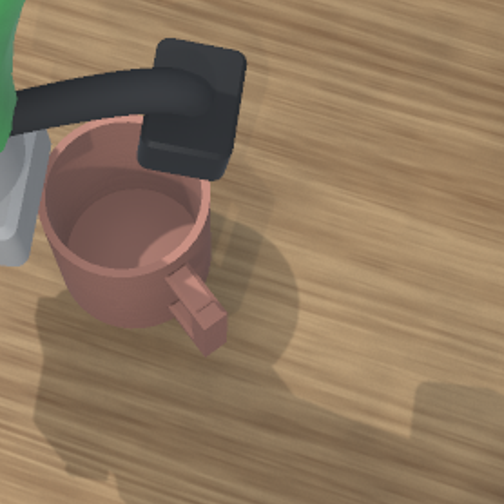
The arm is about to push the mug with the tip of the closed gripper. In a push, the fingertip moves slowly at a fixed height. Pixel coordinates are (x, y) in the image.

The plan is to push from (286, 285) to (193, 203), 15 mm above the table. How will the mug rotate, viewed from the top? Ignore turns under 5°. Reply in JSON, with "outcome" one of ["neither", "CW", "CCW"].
{"outcome": "CCW"}
